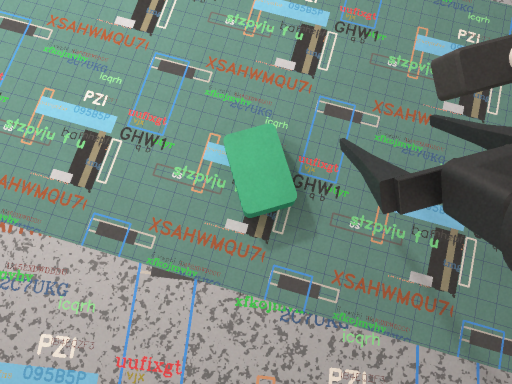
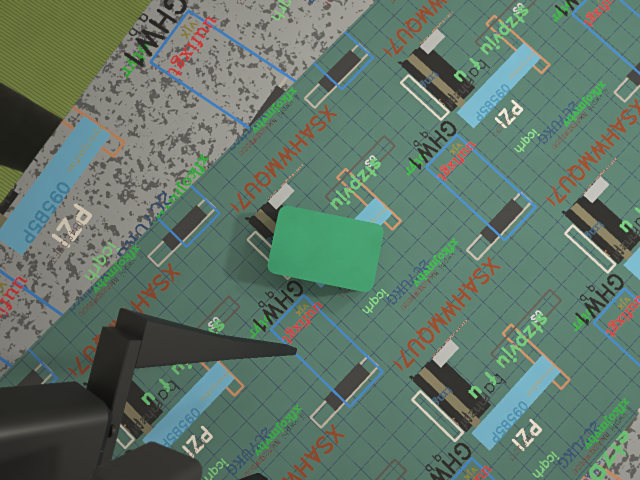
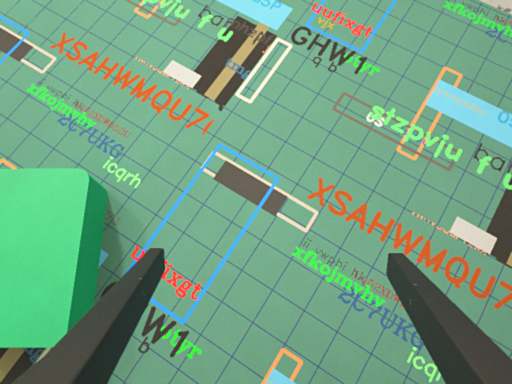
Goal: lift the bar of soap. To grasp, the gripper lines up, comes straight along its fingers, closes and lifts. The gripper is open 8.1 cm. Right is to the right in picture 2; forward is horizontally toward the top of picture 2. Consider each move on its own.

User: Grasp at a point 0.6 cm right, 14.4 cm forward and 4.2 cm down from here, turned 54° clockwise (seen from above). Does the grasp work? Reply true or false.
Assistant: false

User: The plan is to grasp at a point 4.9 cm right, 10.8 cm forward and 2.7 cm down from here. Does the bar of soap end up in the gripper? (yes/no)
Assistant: no

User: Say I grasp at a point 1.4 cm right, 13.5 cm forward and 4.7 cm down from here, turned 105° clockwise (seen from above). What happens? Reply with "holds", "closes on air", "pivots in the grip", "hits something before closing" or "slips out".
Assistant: hits something before closing

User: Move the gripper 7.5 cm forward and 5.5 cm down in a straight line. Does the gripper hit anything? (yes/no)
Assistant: yes

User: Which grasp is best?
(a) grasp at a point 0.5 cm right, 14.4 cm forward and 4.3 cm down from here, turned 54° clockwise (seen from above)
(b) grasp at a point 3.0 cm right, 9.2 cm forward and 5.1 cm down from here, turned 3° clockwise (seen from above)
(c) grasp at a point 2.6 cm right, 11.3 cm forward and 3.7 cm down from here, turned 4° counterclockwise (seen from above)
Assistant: (c)

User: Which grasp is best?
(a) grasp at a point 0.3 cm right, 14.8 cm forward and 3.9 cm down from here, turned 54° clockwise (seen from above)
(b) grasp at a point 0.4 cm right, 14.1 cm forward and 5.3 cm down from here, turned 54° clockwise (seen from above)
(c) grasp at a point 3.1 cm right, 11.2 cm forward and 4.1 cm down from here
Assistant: (c)

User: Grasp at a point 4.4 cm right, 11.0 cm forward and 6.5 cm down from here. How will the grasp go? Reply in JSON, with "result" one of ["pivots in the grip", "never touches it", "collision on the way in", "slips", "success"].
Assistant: {"result": "collision on the way in"}
